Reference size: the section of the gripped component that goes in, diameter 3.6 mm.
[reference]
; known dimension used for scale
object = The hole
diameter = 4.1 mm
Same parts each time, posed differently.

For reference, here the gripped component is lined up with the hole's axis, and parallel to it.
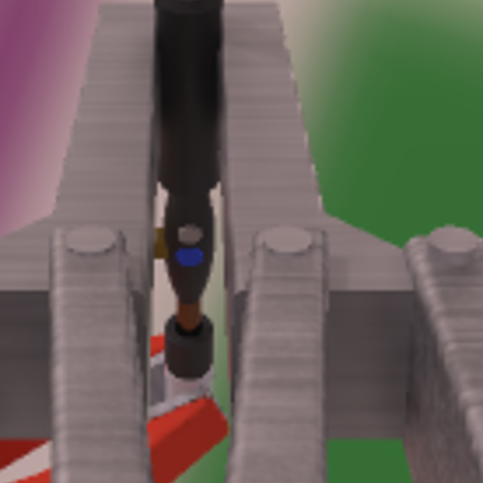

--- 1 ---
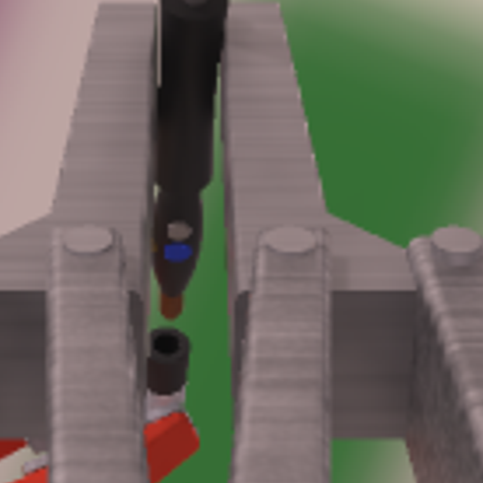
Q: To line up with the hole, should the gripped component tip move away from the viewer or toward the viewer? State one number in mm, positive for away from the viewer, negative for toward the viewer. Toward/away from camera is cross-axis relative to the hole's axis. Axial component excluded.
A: 0

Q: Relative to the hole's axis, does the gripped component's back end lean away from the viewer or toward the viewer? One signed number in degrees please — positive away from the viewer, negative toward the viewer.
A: -2.0
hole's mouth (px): (166, 343)

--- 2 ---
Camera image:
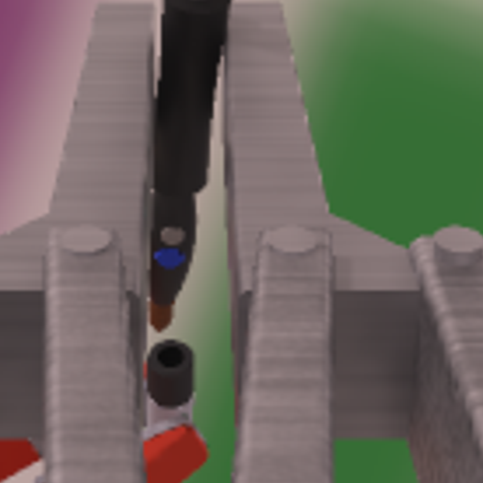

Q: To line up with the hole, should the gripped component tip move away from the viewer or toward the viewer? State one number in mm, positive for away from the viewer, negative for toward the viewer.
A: +2

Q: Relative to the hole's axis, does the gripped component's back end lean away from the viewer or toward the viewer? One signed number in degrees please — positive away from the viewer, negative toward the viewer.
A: +0.7
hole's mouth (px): (171, 356)
